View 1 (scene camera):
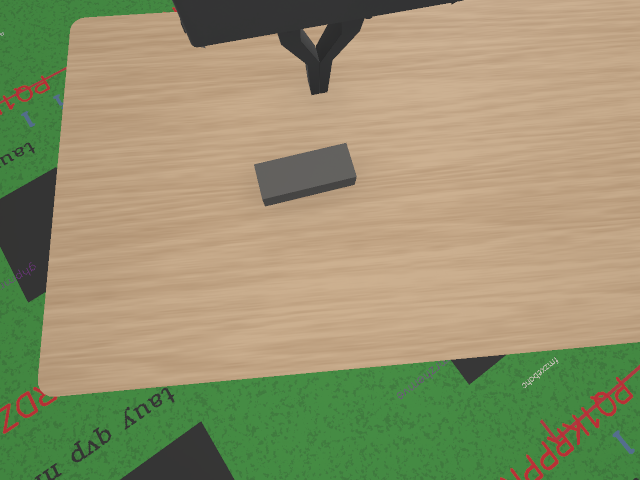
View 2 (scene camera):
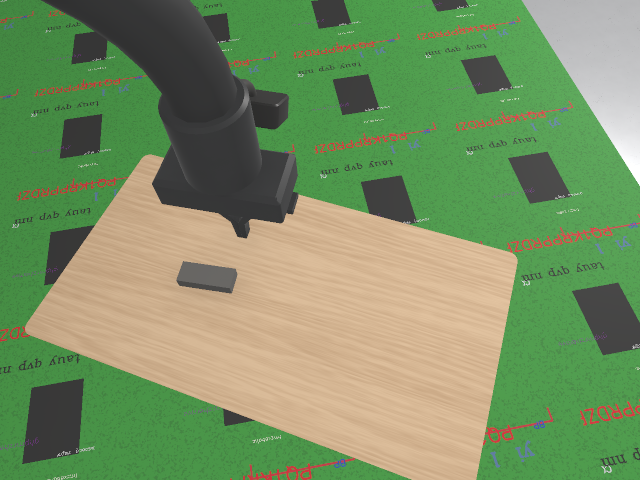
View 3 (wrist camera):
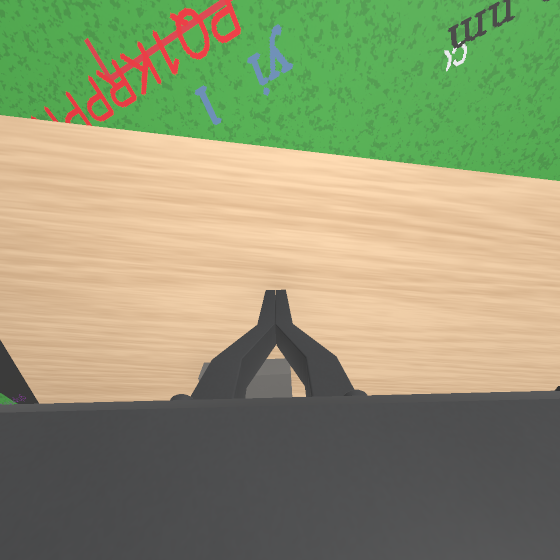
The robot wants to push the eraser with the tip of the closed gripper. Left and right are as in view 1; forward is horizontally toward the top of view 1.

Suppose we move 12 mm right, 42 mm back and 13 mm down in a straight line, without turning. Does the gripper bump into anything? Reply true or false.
true
